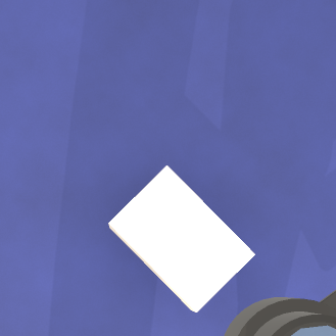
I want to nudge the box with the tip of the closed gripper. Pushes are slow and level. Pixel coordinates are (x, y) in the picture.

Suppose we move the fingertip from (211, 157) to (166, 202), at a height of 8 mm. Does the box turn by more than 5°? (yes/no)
yes
